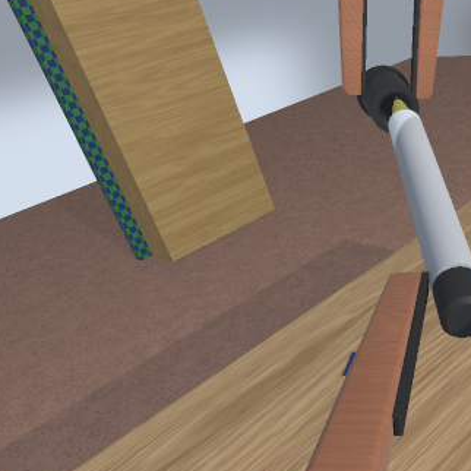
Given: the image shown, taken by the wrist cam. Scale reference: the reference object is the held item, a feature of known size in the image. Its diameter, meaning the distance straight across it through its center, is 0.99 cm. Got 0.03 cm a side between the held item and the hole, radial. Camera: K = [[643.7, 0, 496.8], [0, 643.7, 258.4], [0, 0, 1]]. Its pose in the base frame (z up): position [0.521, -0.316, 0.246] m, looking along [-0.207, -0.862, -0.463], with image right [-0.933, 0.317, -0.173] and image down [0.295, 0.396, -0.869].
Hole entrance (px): (395, 109)
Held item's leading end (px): (396, 97)
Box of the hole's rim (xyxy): [380, 94, 410, 124]
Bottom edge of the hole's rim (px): (396, 124)
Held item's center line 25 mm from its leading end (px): (405, 128)
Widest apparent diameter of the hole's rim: 30 px
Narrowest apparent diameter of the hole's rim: 29 px
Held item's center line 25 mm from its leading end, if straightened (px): (413, 119)
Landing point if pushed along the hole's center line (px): (387, 85)
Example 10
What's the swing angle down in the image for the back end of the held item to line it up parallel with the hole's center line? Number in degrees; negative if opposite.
-5
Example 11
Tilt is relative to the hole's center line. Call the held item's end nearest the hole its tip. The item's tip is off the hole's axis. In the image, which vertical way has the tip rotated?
Up
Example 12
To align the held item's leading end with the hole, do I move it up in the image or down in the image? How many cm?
0.87 cm down
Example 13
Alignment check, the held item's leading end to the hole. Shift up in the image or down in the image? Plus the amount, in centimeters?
0.87 cm down
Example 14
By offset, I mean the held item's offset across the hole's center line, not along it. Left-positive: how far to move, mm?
-2.2 mm
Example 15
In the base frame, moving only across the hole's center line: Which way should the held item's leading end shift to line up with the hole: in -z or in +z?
-z
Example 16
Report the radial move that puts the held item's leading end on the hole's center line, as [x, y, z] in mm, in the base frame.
[-0.9, -0.8, -8.9]
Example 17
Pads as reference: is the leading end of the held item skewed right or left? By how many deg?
14° left
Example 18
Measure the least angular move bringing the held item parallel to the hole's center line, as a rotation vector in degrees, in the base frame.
[4, 1, 6]
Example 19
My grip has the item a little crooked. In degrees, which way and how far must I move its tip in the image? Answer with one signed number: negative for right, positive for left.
5°
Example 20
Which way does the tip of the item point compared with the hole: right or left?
Right
